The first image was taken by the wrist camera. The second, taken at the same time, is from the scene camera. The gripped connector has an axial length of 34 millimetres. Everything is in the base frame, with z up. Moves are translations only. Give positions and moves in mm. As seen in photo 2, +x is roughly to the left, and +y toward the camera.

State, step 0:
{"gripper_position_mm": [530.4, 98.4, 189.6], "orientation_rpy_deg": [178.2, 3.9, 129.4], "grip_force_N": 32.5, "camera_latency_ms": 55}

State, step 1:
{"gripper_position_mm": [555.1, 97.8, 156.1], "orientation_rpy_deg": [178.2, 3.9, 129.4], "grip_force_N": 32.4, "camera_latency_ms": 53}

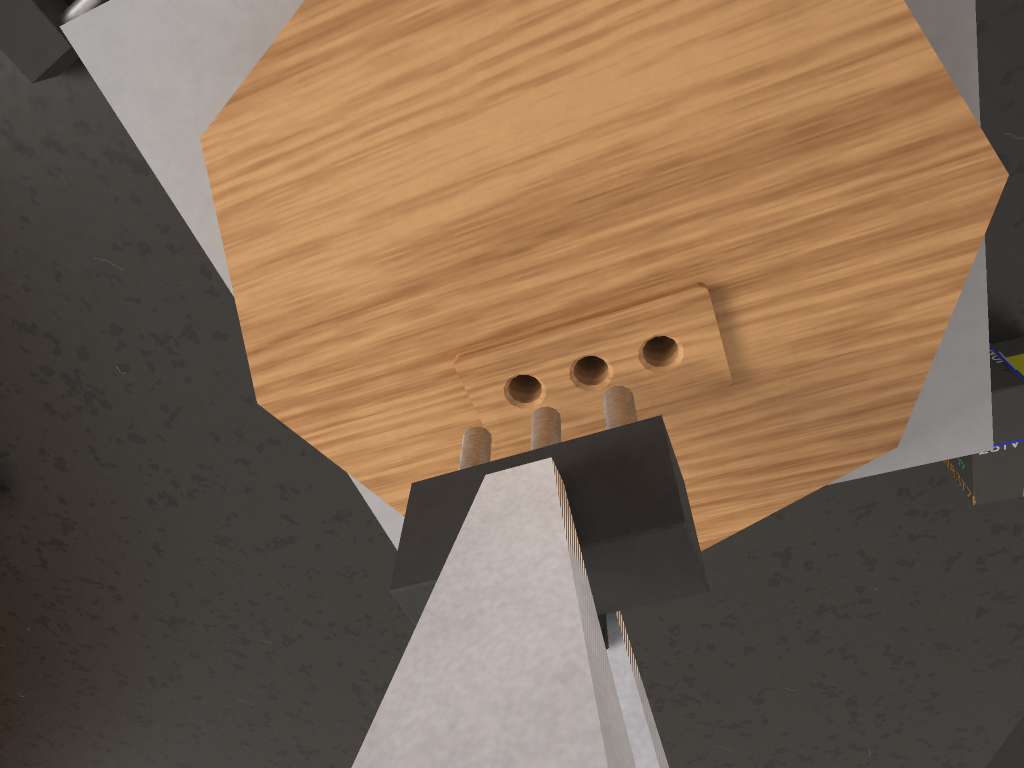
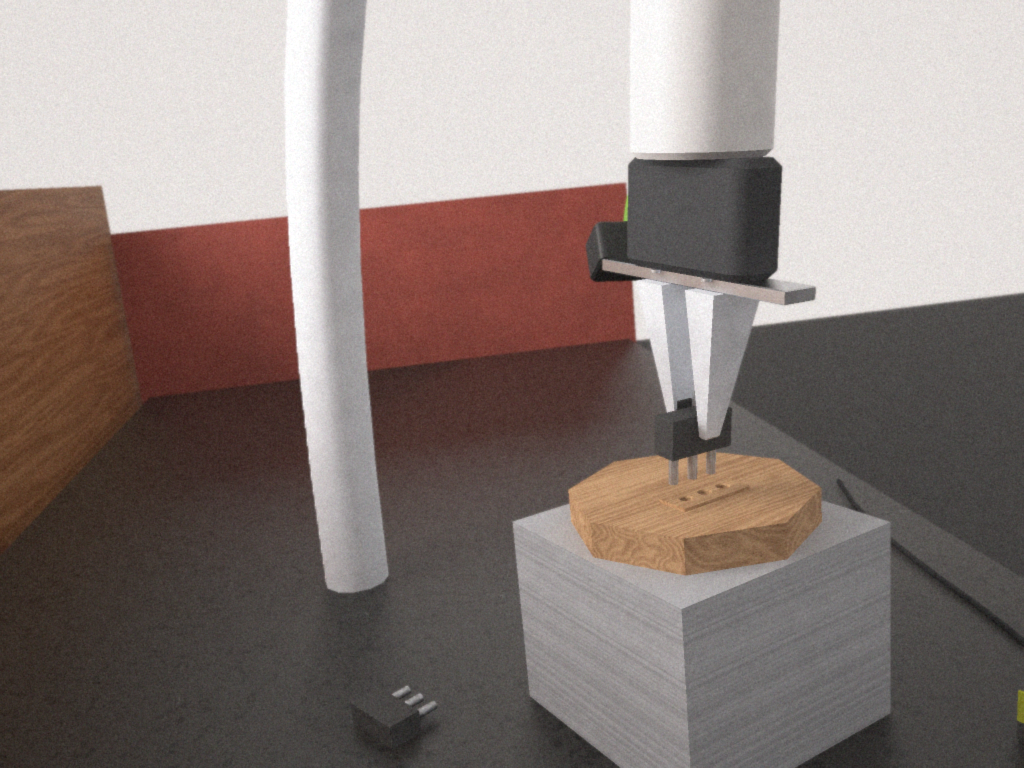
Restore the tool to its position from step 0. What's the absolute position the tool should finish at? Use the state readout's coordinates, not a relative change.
[530.4, 98.4, 189.6]
